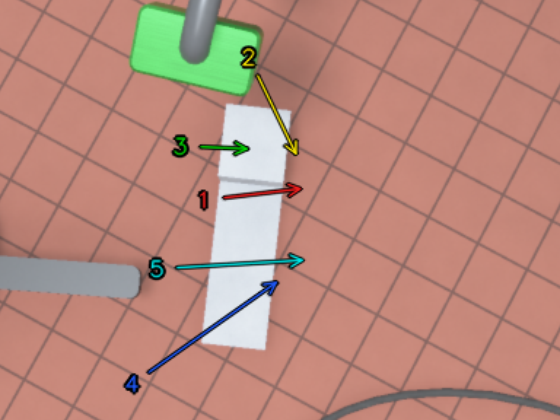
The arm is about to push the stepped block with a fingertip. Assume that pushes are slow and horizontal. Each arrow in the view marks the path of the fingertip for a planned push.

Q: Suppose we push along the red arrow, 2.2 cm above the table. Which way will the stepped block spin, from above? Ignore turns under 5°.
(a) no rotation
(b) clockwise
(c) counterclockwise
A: a
